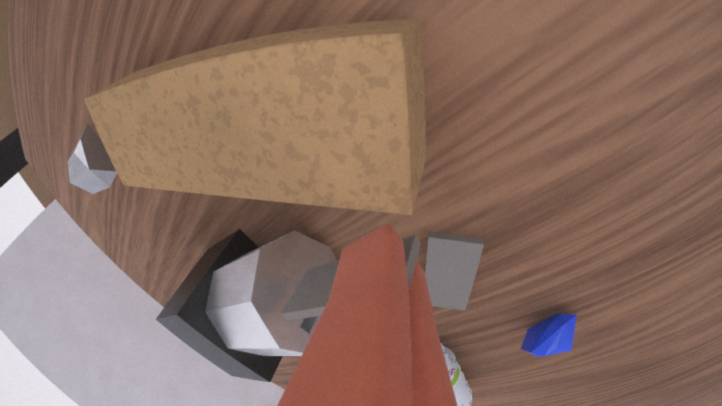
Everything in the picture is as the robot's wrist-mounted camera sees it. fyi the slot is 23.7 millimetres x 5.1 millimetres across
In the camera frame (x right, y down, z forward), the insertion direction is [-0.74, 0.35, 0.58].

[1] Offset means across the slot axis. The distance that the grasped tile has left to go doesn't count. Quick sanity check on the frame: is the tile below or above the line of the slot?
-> Above
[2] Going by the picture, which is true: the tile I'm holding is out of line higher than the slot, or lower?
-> higher
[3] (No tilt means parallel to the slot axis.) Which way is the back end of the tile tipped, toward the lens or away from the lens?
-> Away from the lens
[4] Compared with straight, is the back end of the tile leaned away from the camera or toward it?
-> Away from the camera
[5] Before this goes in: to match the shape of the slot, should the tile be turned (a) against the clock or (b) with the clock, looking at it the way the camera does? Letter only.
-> a
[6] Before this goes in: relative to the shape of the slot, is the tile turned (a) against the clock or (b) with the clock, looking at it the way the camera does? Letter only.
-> b
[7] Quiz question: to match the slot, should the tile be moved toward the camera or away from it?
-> Away from it
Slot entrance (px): (315, 306)
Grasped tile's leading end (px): (297, 293)
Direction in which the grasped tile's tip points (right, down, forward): [-0.77, 0.34, 0.54]
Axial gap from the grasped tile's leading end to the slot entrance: 9.2 mm
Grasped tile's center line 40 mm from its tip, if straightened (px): (383, 270)
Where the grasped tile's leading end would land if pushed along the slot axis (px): (283, 297)
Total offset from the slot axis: 16.5 mm
